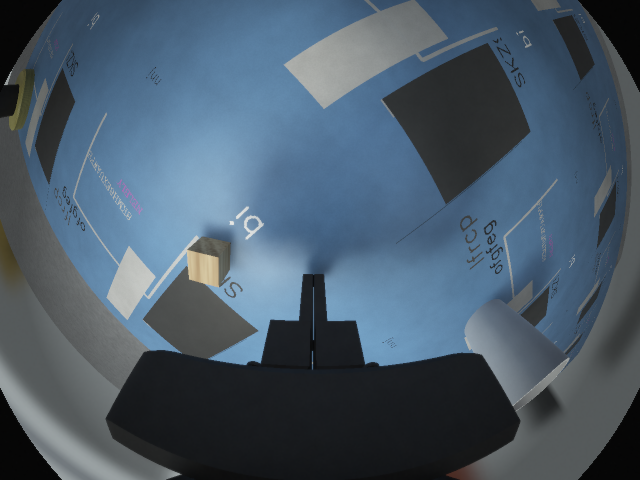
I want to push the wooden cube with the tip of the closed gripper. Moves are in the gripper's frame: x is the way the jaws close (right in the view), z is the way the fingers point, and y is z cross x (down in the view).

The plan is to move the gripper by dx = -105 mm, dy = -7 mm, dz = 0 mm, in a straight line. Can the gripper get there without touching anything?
No
